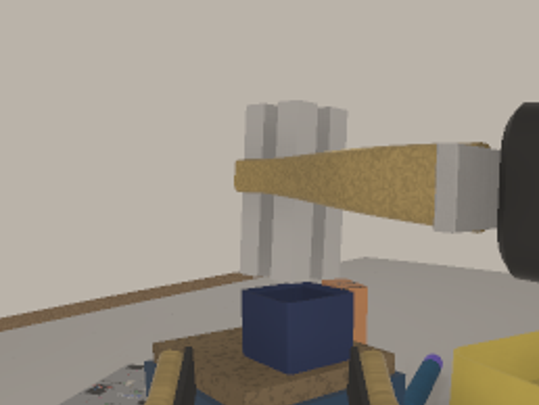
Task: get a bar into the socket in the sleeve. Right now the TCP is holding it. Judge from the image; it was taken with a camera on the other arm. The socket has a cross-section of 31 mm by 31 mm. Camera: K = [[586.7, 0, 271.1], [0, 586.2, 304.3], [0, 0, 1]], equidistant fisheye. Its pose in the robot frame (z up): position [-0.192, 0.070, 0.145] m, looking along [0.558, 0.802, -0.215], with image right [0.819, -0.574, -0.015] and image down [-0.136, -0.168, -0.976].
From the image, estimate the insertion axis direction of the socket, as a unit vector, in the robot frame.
[0.00, 0.00, -1.00]

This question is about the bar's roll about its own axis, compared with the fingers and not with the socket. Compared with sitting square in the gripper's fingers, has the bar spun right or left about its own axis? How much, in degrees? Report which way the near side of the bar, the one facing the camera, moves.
0°

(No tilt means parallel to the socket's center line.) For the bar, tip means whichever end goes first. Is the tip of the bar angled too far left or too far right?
Too far left

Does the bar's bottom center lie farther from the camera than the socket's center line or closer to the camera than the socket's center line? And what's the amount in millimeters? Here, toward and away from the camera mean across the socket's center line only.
Can't tell exactly from this view: probably between 17.0 mm closer and 4.0 mm farther. A closer look or another angle would help.

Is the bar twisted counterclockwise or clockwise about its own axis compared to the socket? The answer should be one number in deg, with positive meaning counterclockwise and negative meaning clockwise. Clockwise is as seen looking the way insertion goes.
9

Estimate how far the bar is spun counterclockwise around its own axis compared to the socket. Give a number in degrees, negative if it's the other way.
9

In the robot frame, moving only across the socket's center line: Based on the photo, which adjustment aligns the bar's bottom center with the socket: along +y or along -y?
+y

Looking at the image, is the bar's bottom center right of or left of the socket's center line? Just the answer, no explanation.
Left

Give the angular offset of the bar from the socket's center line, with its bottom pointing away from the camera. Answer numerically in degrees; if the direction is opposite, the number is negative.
-1

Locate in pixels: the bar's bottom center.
[289, 275]

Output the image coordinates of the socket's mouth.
[297, 290]

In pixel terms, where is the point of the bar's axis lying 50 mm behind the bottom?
[294, 157]

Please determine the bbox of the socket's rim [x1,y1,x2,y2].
[249, 282, 345, 301]

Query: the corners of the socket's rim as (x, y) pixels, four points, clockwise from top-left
[249, 290], [302, 282], [345, 291], [290, 301]

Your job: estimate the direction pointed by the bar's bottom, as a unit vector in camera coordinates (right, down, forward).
[-0.04, 0.98, 0.20]

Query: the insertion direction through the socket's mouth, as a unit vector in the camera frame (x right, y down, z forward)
[0.02, 0.98, 0.21]

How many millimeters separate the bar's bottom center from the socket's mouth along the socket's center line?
8.9 mm

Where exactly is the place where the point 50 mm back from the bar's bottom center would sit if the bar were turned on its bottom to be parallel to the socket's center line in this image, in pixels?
[287, 157]

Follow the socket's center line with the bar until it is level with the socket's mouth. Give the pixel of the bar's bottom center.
[289, 296]

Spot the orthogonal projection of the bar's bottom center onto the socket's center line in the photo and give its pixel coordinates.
[296, 271]

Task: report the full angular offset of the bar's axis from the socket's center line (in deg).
3°
